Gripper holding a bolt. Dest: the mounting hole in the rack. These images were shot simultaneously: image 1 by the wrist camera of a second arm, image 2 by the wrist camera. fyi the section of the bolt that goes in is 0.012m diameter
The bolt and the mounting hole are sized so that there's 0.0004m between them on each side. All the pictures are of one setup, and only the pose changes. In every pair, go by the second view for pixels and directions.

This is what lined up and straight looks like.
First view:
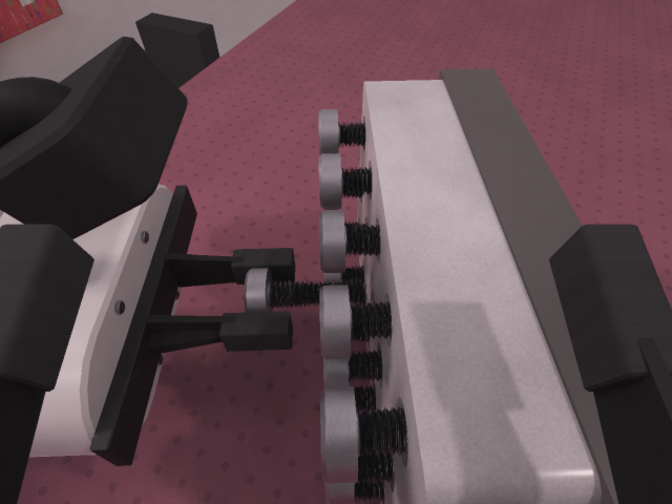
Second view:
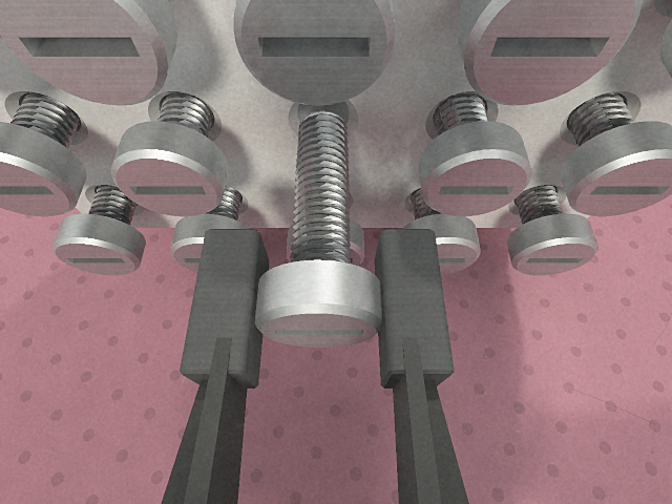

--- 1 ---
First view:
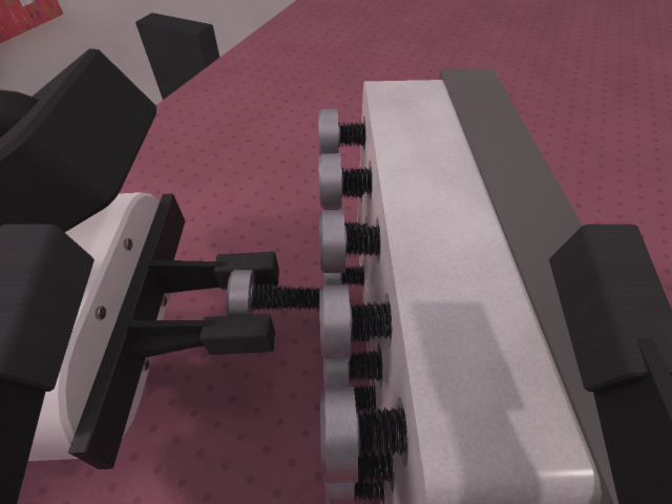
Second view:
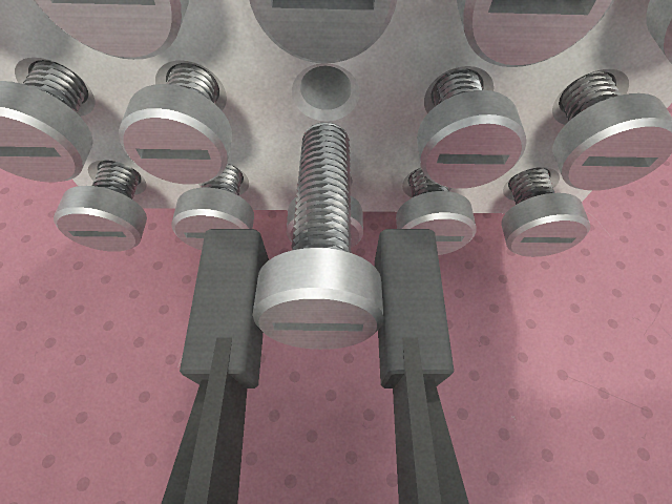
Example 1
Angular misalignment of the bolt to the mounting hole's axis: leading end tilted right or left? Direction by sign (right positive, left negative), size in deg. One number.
1
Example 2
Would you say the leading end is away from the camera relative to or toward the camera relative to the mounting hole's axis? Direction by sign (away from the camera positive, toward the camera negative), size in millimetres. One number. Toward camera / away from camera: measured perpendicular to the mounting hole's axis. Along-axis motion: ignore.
5.1
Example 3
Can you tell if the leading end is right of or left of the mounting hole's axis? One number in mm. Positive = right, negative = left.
0.3
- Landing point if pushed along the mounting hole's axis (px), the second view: [326, 110]
